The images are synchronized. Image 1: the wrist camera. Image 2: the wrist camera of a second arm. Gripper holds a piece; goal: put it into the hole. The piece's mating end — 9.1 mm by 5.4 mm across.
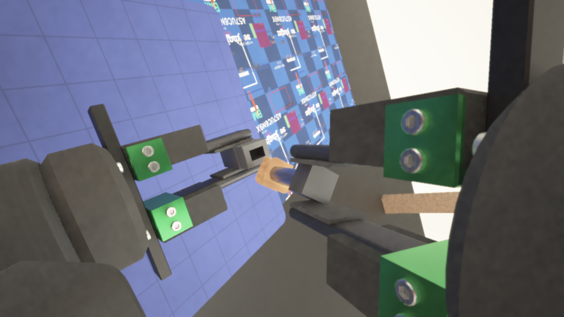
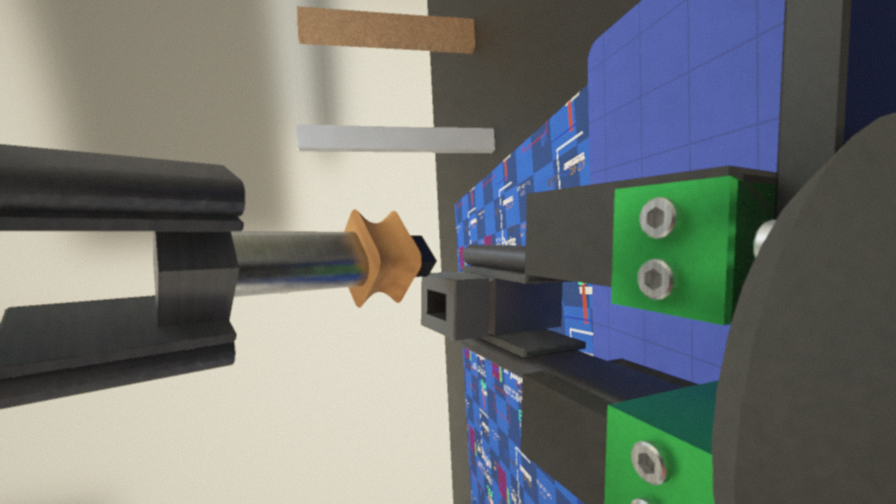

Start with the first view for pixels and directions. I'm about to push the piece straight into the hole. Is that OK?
No. Swing the piece's rear end 7° further from the camera, pivoting on its leading end. Roll it 43° anticlockwise, as seen from its rear end. Move the piece 11.6 mm toward the top of the picture and 4.5 mm nearer to the camera. Then slide it straight in.

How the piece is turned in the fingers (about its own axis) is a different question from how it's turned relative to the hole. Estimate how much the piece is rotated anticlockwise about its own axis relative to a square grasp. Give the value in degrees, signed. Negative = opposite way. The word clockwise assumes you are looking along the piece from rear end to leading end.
-25

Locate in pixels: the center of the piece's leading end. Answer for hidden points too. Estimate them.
(265, 172)

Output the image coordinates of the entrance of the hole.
(257, 153)

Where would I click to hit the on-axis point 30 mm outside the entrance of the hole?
(287, 153)

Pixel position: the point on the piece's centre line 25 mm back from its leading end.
(285, 176)

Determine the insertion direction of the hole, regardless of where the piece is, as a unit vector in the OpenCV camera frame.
[-0.59, -0.02, 0.81]

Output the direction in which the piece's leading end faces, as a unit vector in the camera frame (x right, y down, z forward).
[-0.48, -0.04, 0.88]

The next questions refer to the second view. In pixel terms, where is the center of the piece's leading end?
(425, 255)

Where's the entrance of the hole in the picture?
(436, 304)

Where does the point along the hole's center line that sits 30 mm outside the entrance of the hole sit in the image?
(314, 314)

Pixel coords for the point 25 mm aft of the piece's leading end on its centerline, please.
(328, 259)

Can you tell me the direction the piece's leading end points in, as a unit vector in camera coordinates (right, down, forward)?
[0.80, -0.03, 0.60]

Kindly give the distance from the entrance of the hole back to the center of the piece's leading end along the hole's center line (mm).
3.3

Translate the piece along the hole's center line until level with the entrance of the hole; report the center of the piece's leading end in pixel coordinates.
(437, 255)

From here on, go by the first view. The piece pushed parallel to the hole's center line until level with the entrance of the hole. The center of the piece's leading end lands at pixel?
(262, 172)

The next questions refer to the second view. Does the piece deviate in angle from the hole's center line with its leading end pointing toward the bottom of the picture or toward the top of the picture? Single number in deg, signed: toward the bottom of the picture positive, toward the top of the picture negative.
-2
